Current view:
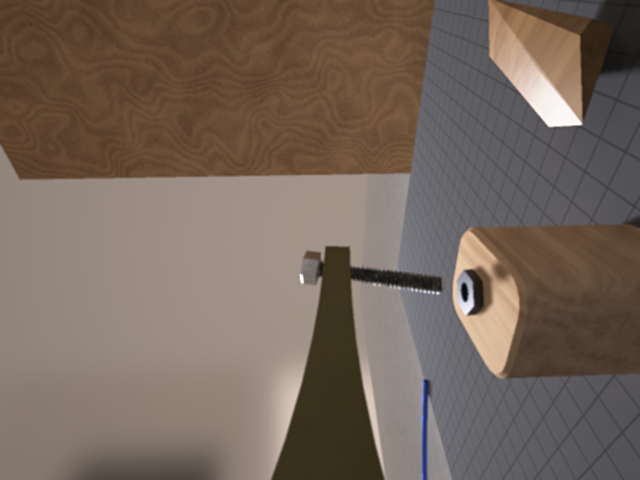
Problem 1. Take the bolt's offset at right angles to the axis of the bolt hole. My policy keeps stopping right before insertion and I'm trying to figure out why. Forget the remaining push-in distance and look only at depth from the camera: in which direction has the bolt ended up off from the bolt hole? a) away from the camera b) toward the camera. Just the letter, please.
a

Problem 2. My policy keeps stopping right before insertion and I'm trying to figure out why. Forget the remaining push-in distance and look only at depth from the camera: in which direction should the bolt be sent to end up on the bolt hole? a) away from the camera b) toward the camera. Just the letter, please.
b

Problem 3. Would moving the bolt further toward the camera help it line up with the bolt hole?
Yes

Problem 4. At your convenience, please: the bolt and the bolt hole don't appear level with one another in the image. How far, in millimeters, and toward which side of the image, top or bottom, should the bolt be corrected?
Toward the bottom, 2.0 mm

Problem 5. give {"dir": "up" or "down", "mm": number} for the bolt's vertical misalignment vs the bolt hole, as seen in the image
{"dir": "up", "mm": 2.0}

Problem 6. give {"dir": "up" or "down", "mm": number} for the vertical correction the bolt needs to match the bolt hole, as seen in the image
{"dir": "down", "mm": 2.0}

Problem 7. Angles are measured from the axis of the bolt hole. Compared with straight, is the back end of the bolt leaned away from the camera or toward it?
Away from the camera

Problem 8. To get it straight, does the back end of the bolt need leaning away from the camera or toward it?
Toward the camera

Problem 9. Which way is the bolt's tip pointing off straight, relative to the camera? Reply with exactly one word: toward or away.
toward

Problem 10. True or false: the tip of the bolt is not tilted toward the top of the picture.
True

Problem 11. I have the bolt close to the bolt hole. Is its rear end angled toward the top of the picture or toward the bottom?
Top

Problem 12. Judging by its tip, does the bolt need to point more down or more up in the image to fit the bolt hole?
up
